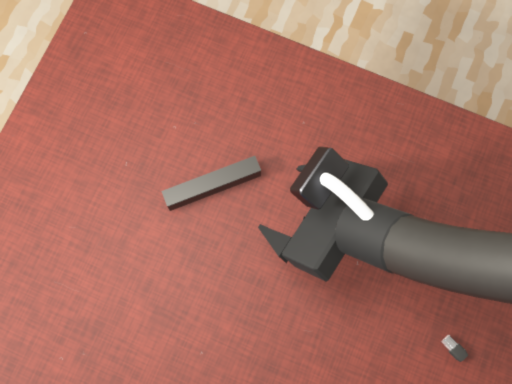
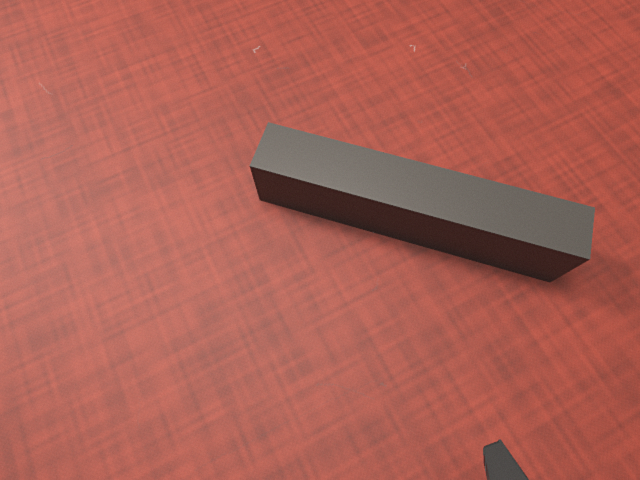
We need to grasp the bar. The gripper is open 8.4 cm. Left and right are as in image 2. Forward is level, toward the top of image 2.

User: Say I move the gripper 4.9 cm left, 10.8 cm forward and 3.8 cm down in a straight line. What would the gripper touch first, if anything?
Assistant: The bar
